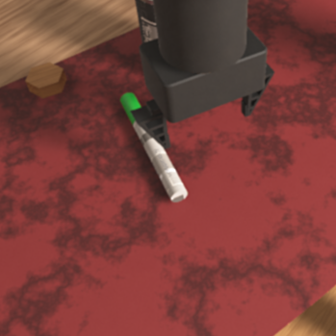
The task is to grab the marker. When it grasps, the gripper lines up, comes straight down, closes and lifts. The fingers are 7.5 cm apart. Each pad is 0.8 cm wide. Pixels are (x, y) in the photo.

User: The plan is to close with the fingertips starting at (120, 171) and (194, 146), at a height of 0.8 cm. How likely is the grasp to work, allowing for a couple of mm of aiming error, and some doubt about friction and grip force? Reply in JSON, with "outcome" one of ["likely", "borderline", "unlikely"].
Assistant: {"outcome": "likely"}
